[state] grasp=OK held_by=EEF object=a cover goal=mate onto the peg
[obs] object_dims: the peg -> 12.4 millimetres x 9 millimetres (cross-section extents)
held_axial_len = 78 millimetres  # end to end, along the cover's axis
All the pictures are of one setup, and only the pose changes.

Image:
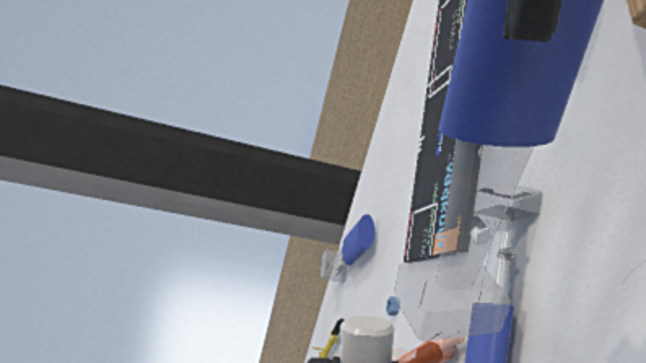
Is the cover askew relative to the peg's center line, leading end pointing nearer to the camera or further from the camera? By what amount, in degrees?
13 degrees further
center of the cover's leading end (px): (446, 313)
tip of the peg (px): (368, 322)

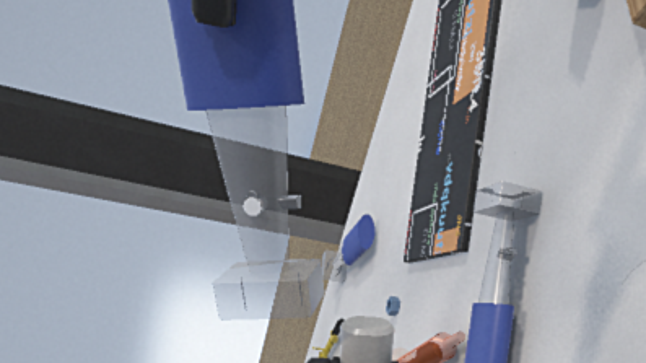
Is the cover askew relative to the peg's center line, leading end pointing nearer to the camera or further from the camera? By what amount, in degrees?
5 degrees nearer
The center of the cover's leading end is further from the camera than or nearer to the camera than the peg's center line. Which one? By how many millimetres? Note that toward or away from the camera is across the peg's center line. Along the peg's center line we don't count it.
4 mm further
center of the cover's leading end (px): (274, 306)
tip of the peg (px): (368, 322)

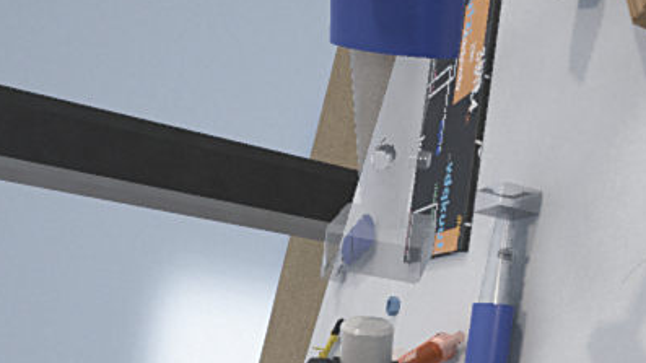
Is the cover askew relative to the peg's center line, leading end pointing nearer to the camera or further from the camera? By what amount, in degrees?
7 degrees further
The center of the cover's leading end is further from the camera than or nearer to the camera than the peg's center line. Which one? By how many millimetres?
1 mm further
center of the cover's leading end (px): (380, 259)
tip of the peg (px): (368, 322)

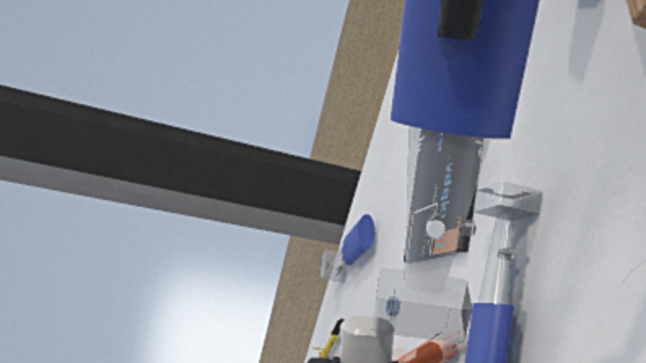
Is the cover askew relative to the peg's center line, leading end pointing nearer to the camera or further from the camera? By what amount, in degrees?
1 degree further
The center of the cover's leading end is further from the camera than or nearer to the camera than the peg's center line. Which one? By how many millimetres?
0 mm
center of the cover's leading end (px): (418, 321)
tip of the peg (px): (368, 322)

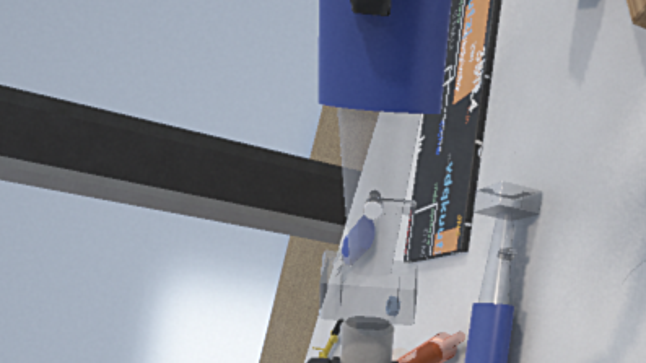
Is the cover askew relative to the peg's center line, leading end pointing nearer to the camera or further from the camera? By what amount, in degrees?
0 degrees
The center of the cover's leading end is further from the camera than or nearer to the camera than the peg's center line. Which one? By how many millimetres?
0 mm
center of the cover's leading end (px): (368, 306)
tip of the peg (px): (368, 322)
